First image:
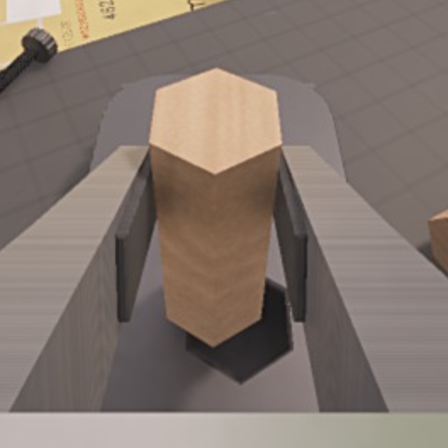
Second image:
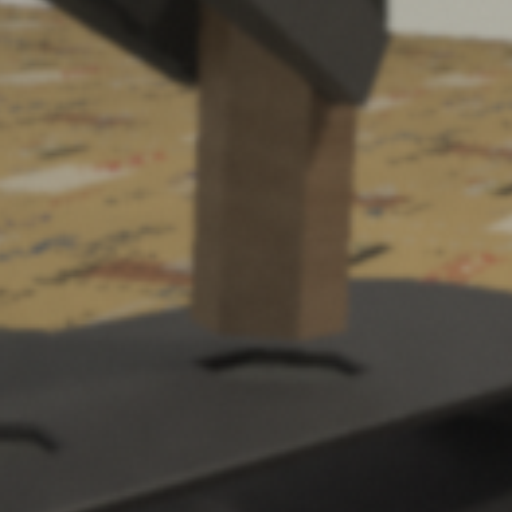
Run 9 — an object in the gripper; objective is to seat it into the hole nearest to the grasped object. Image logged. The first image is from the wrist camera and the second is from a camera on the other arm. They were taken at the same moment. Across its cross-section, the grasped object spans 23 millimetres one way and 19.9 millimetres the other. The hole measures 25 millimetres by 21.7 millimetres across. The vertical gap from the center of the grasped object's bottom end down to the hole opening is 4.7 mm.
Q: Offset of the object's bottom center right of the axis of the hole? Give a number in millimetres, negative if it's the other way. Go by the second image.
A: -2.3
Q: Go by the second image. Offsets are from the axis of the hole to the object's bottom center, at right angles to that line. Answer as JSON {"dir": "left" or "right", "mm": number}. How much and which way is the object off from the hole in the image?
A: {"dir": "left", "mm": 2.3}
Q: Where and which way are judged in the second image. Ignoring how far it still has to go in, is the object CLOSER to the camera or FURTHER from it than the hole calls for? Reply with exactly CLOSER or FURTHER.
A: FURTHER
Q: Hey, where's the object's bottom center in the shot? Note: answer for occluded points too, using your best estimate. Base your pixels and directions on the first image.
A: (214, 292)
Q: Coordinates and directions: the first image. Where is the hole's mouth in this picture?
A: (239, 318)
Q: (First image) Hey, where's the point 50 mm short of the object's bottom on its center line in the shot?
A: (215, 138)
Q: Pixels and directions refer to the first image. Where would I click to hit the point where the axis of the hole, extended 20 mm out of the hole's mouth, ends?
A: (240, 271)
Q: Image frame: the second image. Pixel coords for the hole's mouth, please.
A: (282, 365)
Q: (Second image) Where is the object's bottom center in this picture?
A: (267, 325)
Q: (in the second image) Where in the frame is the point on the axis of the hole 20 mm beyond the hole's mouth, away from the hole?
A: (285, 229)
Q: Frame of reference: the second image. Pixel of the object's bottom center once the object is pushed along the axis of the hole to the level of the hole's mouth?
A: (267, 356)
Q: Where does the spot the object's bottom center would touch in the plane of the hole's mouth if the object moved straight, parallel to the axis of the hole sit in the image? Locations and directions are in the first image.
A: (214, 302)
